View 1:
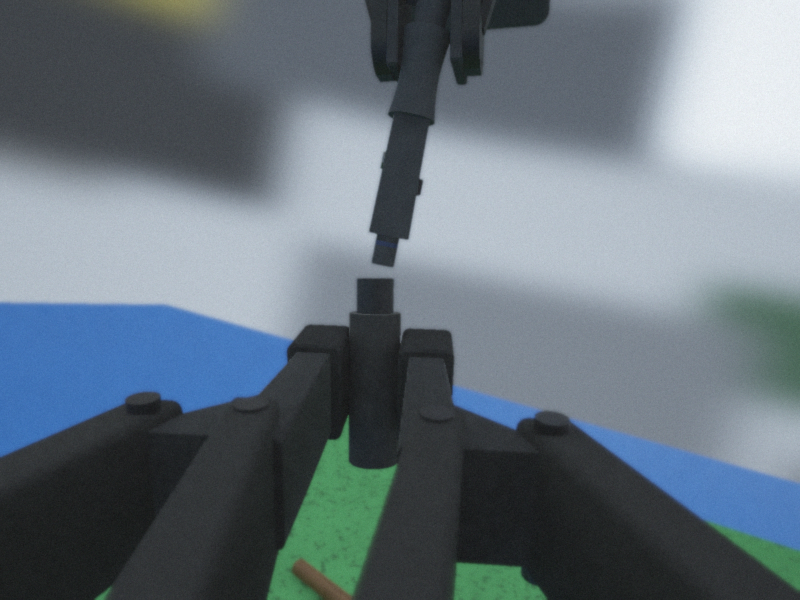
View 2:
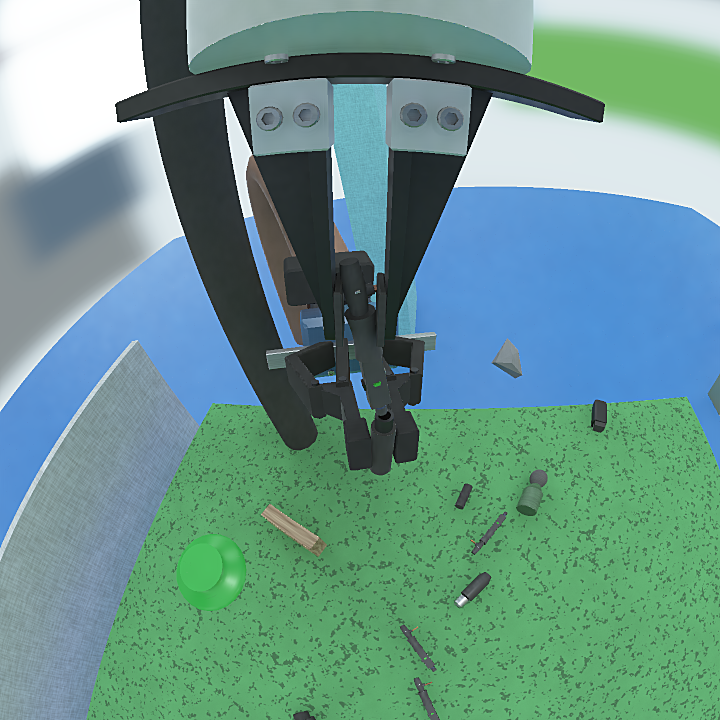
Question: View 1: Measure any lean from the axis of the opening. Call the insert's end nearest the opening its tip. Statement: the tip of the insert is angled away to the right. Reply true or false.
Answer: false

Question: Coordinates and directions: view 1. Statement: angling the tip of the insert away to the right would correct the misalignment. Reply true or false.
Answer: true

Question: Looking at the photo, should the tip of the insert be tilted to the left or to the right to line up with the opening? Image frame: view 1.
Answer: To the right.

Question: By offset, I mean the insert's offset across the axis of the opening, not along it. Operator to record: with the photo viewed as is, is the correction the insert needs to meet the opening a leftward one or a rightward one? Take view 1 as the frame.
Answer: Leftward

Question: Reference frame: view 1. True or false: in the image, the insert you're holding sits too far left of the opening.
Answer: False

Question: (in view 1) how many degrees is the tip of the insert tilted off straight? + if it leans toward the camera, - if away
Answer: -2°

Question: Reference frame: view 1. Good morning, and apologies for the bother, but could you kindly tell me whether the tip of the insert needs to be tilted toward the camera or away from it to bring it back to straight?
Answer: Toward

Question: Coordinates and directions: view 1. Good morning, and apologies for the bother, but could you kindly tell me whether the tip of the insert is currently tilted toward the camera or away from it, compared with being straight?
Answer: Away
